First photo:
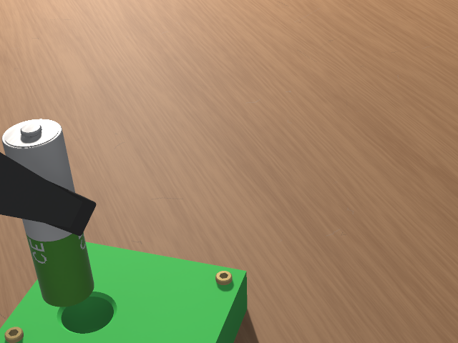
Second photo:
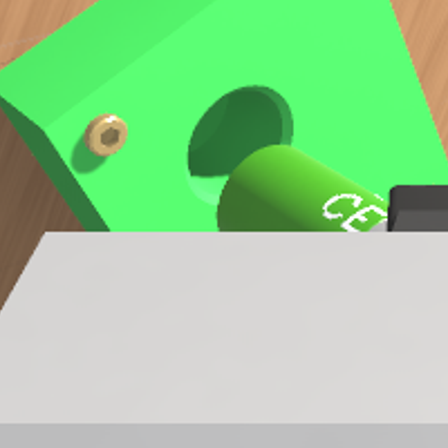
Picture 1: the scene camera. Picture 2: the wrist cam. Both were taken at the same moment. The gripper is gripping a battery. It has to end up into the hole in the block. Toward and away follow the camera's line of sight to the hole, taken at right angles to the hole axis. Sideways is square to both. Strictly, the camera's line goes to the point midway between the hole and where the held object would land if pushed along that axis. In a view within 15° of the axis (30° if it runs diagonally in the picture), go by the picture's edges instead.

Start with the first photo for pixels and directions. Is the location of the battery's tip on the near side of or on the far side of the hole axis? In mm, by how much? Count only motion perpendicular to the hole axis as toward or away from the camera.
2.9 mm to the near side

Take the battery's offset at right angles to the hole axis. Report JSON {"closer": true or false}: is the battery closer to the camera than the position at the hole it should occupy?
{"closer": true}

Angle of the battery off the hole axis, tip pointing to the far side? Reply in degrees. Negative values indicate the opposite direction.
-1

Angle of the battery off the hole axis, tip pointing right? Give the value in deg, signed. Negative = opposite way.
+2

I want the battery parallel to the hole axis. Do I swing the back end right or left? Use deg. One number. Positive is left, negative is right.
-2
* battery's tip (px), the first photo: (68, 290)
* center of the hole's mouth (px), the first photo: (87, 311)
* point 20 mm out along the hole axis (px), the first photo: (77, 258)
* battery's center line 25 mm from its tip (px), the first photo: (51, 216)
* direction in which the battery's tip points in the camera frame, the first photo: [0.06, 0.84, 0.54]
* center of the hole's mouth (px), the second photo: (240, 146)
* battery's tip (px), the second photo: (264, 198)
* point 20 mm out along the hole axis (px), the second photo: (336, 209)
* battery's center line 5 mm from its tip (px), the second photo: (289, 214)
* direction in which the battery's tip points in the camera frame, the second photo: [-0.68, -0.29, 0.67]
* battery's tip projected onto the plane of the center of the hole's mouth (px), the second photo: (209, 159)
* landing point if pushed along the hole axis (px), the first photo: (74, 321)
